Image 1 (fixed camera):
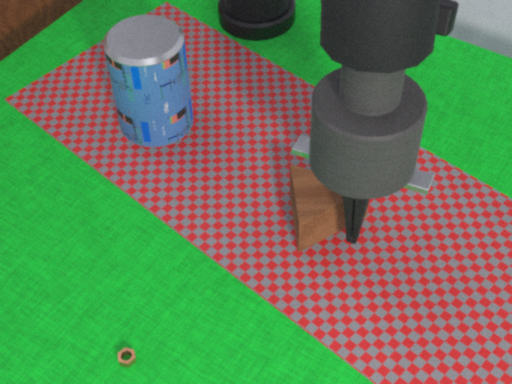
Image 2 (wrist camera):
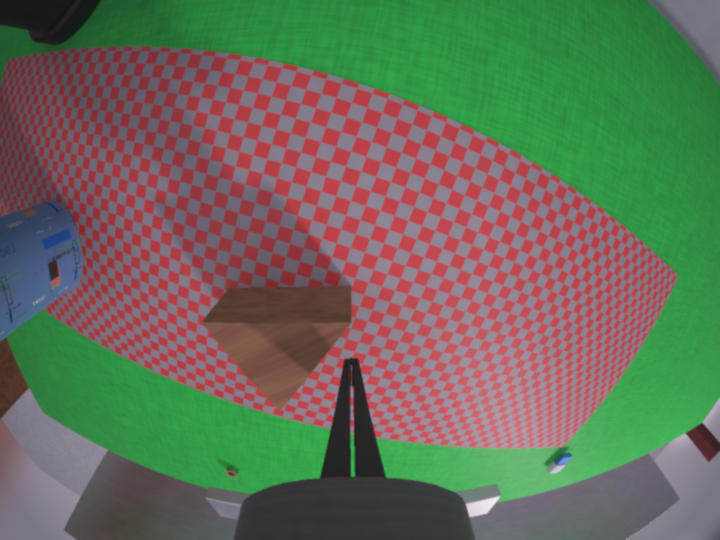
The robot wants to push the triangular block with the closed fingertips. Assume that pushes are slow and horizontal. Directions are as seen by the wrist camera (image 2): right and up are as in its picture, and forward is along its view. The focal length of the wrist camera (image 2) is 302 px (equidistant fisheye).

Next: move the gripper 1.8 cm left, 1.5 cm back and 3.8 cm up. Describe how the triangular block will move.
It slides, and turns counterclockwise by about 30° (seen from above).
